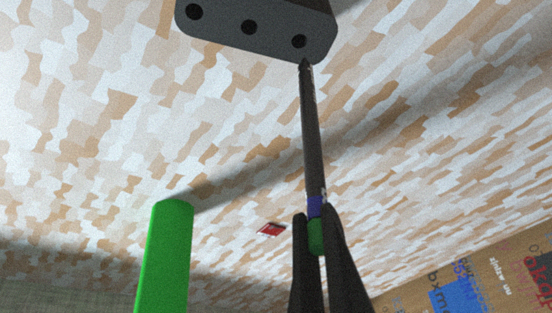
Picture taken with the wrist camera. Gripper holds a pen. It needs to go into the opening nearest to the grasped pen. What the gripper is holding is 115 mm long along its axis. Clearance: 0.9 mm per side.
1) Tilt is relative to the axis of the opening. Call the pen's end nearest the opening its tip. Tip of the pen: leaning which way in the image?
Right

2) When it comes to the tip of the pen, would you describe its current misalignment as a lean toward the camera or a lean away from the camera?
Away

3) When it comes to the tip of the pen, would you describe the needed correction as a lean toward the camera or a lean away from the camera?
Toward

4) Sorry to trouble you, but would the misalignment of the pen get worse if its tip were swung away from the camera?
Yes

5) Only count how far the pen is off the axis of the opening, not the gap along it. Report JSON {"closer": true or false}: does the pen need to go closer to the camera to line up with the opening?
{"closer": false}

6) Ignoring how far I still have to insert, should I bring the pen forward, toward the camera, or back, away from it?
I should bring it back.

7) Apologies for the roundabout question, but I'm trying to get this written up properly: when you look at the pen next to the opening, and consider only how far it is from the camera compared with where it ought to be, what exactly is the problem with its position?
It's too close to the camera
